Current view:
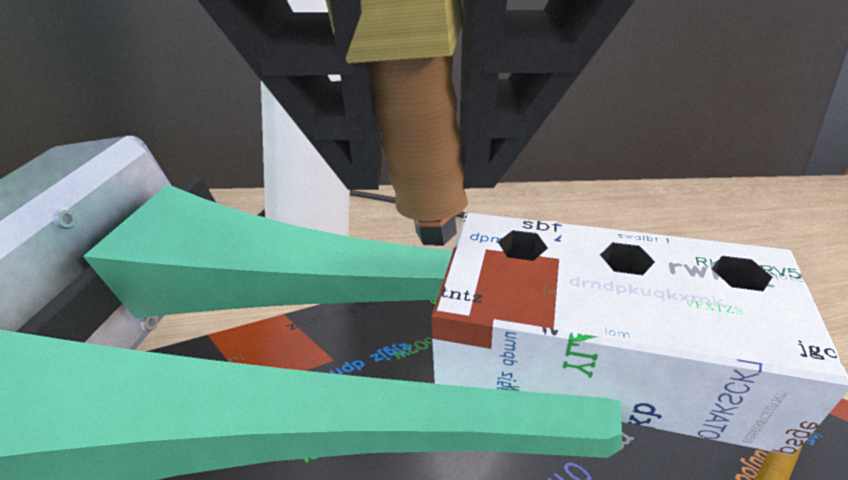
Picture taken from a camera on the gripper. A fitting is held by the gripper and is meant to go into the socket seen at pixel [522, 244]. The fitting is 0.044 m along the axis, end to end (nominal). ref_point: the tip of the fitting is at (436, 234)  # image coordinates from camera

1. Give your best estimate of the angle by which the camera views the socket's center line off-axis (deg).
50°
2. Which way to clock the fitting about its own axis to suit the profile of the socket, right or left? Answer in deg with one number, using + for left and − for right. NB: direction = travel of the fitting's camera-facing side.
4
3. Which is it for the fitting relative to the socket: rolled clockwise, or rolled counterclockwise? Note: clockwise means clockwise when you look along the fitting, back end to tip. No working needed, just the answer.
counterclockwise
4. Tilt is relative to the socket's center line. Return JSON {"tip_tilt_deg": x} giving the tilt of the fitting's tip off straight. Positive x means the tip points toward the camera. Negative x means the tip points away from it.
{"tip_tilt_deg": -2}
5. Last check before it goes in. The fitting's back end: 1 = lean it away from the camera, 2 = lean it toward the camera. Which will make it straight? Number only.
1
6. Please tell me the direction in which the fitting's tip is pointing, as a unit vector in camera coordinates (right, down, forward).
[0.14, 0.75, 0.65]
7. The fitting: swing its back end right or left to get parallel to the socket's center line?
right
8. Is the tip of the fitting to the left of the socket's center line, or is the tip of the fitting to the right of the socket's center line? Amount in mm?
left, 12.8 mm
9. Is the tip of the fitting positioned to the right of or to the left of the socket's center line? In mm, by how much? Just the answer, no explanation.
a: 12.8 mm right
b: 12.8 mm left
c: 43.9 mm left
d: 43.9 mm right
b
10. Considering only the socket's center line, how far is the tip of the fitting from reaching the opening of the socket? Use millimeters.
1.8 mm
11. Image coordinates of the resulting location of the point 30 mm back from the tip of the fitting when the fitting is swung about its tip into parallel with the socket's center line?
(428, 24)
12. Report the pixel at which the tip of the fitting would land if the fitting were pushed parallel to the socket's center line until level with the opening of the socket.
(436, 243)
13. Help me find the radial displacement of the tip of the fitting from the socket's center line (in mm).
12.8 mm
